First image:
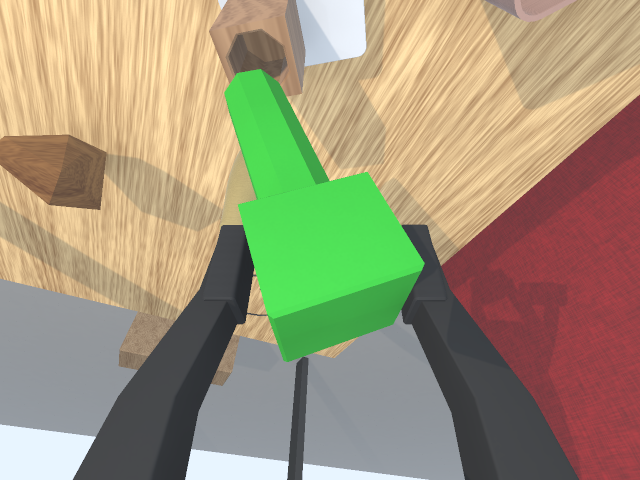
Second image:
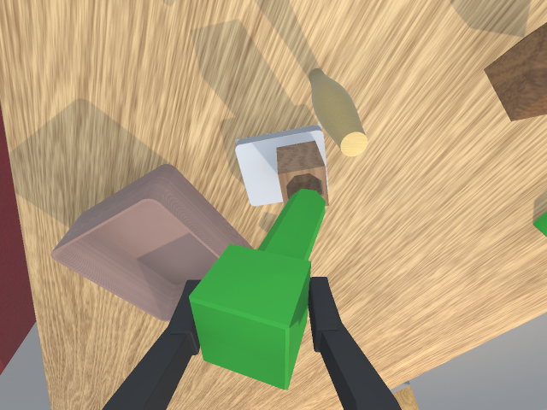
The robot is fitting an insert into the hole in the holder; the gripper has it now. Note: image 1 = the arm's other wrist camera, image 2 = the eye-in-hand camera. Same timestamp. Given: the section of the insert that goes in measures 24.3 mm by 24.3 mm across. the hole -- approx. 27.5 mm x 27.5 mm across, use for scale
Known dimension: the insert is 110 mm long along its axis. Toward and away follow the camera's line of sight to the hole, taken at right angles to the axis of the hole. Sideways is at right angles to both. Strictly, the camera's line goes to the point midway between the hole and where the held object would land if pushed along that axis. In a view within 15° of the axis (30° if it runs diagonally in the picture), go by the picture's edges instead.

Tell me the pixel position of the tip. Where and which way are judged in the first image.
(253, 98)
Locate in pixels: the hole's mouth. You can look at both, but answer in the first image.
(258, 64)
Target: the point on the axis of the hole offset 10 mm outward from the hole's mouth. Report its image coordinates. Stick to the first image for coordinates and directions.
(256, 74)
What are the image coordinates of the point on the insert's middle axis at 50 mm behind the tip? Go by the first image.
(284, 172)
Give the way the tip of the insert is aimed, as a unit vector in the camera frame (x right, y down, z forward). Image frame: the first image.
[-0.33, -0.77, 0.54]
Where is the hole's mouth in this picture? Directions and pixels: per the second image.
(304, 190)
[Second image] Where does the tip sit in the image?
(307, 205)
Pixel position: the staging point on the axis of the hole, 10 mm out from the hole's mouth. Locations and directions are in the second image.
(305, 197)
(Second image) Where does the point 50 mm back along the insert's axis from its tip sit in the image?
(286, 248)
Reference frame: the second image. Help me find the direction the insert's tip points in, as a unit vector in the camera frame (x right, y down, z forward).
[0.33, -0.47, 0.82]
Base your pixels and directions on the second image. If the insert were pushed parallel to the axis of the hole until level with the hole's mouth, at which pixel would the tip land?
(303, 186)
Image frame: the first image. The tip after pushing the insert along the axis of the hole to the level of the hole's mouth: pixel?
(261, 71)
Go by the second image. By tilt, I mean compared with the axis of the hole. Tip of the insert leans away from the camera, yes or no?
Yes
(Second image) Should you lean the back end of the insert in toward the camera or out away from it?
away
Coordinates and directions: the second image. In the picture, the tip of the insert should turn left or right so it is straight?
left
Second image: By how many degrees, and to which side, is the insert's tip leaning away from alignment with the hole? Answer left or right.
18 degrees, right
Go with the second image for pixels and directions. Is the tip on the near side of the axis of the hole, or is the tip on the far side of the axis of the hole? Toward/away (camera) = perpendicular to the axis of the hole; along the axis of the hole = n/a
near side
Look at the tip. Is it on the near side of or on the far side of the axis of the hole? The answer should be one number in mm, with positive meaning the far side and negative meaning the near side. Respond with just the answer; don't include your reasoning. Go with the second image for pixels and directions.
-3
